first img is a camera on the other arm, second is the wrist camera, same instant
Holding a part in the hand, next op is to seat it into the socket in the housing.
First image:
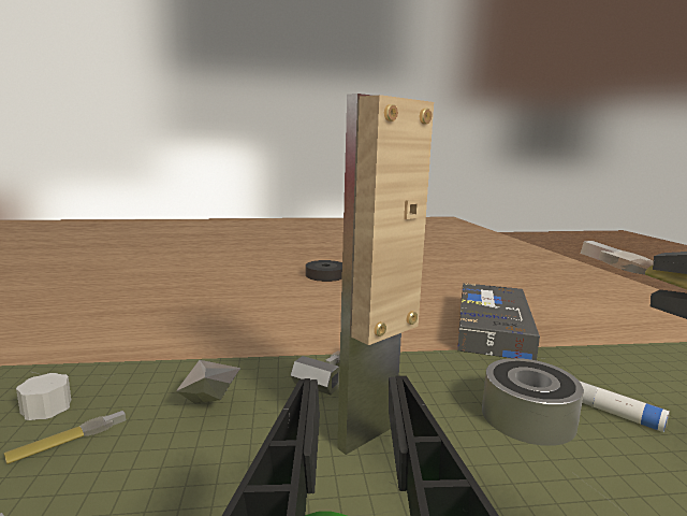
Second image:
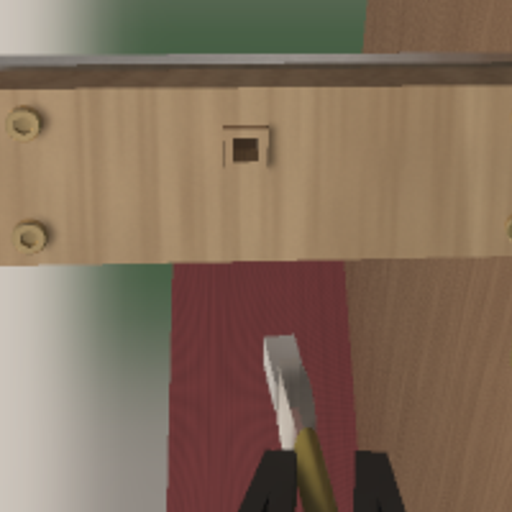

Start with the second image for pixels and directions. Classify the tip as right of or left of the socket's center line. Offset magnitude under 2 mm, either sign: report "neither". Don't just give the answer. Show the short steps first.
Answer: Tip at (278, 347), socket at (245, 150)
Gap along the axis ≈ 64.4 mm
Pushed straight in, it lands at (263, 154)
Its miss has a component of 17.9 px right
Scale that way ≈ 6.22 px/mm
Offset = 17.9 / 6.22 = 2.9 mm
Final answer: right
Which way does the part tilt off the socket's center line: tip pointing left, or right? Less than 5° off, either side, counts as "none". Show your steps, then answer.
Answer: Tip at (278, 347)
20 mm back along its center line: (308, 465)
If it were straight, that would be at (285, 439)
The difference has a component of 22.1 px right
At about 9.44 px/mm, that's 22.1 / 9.44 = 2.3 mm
Its tail end leans asin(2.3 / 20) = 7° that way, so its tip points left
Final answer: left
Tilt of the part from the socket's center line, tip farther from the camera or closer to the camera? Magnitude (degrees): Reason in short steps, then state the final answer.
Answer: If it were straight, the part would be seen about 29° from end-on
It's seen about 40° from end-on
Its tail end leans 40 - 29 = 11° farther from the camera, so its tip points closer to the camera
Final answer: closer, 11°
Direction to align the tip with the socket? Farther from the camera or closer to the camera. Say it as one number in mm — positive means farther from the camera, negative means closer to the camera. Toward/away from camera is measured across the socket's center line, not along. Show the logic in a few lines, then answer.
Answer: The second image: tip at (278, 347), socket at (245, 150)
The first image: tip at (585, 246), socket at (413, 209)
Let g be the gap along the axis, d the offset away from the second image's camera, and s the offset to the right in the second image
s ≈ 2.9 mm
In the second image it looks 23.6 mm out along the axis: 0.35 g + 0.94 d - 0.02 s = 23.6
In the first image it looks 50.3 mm out along the axis: 0.78 g - 0.61 d + 0.14 s = 50.3
Solving: g = 64.8 mm, d = 1.0 mm
Final answer: -1.0
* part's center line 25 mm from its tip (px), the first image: (680, 279)
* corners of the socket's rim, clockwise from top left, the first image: (410, 204), (417, 203), (416, 214), (409, 215)
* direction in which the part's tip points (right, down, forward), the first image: [-0.52, -0.34, 0.78]
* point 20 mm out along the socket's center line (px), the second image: (247, 197)
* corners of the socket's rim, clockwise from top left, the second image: (232, 138), (258, 137), (258, 161), (233, 162)
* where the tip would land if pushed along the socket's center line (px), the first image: (411, 217)
